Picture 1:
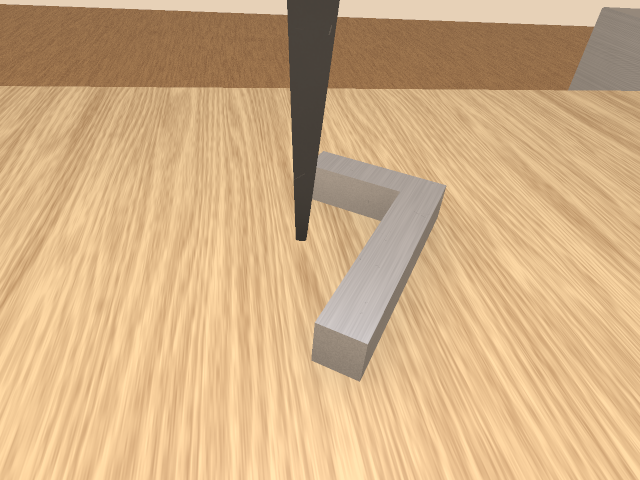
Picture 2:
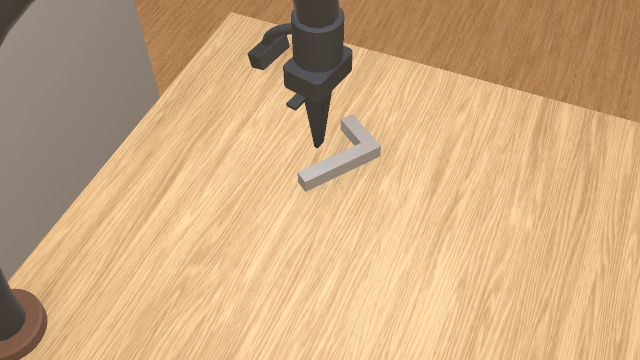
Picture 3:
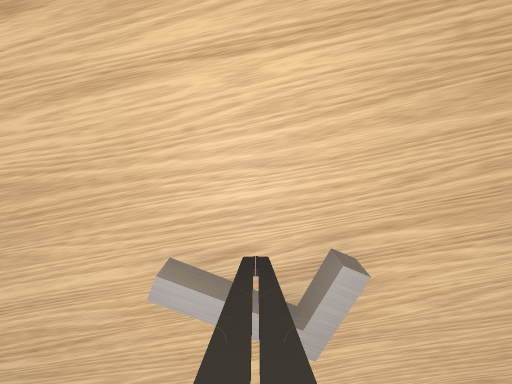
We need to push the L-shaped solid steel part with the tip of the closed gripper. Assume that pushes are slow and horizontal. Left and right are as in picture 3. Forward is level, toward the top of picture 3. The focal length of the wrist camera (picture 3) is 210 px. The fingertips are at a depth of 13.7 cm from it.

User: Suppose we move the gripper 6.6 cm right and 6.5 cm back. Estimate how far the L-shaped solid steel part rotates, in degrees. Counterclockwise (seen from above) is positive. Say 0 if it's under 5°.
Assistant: -25

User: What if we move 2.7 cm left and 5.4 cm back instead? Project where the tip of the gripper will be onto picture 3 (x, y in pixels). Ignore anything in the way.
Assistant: (217, 326)

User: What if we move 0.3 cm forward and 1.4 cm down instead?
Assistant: (255, 244)

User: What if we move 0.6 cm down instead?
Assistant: (255, 254)

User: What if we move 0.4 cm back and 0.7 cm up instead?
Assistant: (255, 270)
